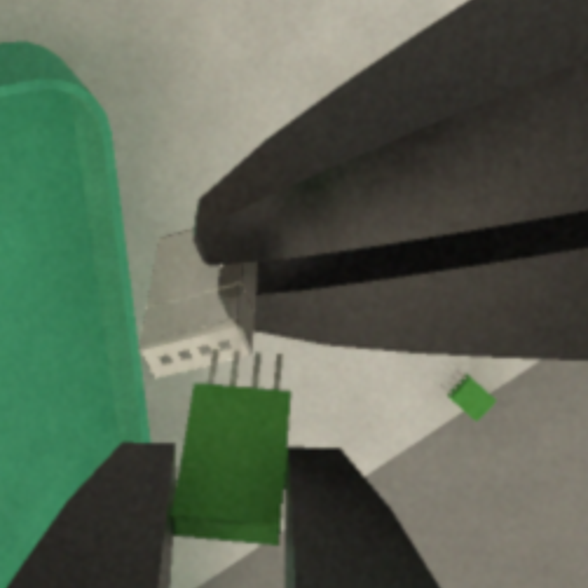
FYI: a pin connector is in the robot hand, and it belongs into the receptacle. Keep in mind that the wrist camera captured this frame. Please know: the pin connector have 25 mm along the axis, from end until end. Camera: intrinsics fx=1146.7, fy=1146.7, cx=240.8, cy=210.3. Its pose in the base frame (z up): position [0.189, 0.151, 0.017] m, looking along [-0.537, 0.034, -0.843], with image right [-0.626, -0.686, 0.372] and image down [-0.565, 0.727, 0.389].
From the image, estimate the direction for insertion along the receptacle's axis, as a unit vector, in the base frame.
[-0.16, -0.41, -0.90]
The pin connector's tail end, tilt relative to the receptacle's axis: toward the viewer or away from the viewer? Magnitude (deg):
6° away
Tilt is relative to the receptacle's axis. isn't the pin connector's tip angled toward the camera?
yes
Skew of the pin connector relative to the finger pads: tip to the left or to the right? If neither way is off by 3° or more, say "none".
right
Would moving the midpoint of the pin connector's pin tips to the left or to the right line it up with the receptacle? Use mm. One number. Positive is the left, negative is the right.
6.3
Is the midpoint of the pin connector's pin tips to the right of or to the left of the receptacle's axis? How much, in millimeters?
6.3 mm right
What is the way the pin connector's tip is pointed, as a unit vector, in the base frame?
[-0.12, -0.49, -0.86]
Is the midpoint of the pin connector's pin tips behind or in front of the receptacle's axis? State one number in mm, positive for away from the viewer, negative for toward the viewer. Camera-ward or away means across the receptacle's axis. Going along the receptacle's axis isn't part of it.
-1.5
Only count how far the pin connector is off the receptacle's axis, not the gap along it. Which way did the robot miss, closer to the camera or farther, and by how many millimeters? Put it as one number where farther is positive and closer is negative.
-1.5 mm
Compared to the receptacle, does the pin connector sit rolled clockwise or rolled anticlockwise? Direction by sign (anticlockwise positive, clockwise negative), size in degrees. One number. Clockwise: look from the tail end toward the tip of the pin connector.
-21
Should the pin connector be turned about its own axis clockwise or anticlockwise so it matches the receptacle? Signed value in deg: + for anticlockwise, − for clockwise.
21
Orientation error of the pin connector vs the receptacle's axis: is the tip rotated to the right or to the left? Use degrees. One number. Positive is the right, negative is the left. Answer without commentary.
2
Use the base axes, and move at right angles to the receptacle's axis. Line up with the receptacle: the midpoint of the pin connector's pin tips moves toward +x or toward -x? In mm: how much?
3.2 mm +x
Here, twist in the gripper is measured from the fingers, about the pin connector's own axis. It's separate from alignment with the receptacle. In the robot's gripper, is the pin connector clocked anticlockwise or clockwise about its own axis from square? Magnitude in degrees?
0°
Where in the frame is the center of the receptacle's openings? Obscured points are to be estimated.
(195, 352)
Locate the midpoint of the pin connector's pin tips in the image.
(247, 353)
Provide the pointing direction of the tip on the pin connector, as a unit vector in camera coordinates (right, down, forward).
[0.09, -0.63, 0.77]
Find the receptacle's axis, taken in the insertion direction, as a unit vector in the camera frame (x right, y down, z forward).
[0.05, -0.55, 0.83]
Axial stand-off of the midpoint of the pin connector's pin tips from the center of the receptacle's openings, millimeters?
1.0 mm
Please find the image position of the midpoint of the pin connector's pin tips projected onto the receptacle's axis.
(194, 358)
